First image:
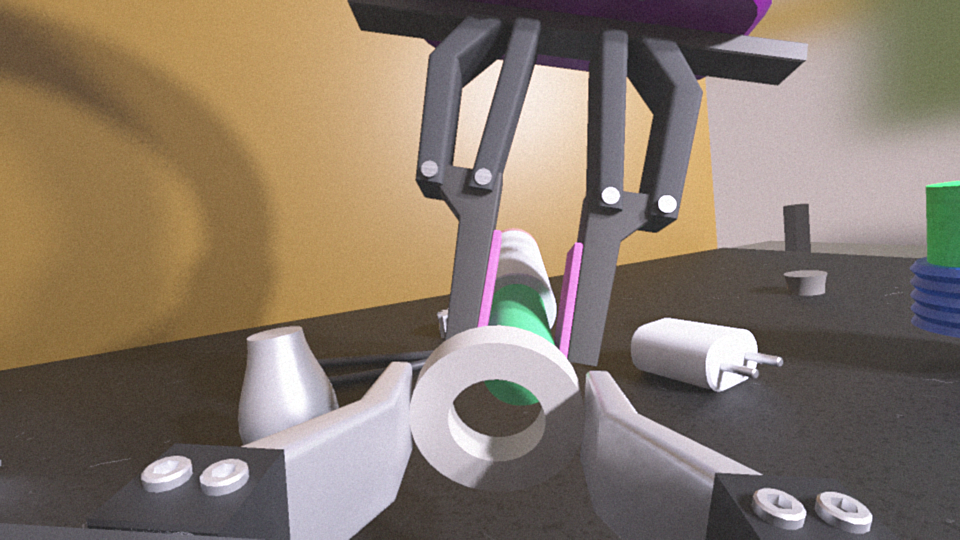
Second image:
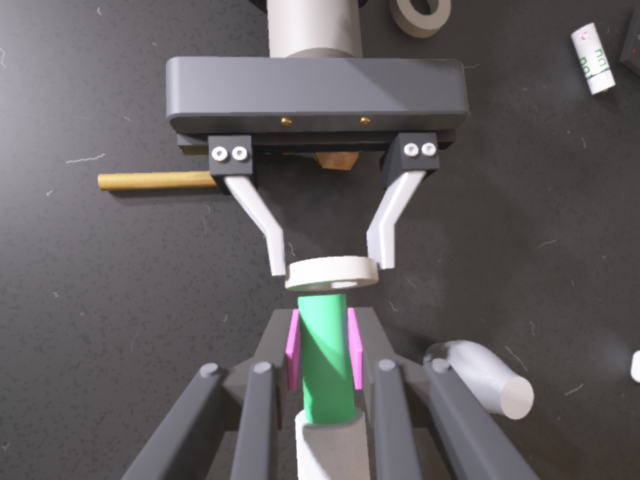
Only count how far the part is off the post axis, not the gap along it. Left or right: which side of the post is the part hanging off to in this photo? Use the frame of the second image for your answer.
right
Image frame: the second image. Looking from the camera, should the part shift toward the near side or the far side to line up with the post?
Near side
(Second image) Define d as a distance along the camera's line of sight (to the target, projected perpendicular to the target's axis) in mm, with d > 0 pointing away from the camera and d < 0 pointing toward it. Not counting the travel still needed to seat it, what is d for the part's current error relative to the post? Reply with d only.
6.9
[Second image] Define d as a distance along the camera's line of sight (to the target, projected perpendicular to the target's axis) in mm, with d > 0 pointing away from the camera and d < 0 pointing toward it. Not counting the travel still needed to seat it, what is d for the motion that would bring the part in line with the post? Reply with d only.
-6.9
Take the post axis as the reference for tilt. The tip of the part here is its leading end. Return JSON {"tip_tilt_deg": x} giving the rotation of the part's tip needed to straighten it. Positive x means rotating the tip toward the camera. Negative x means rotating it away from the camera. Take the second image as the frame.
{"tip_tilt_deg": -5}
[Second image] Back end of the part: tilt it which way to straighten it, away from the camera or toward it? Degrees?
Toward the camera, 5°
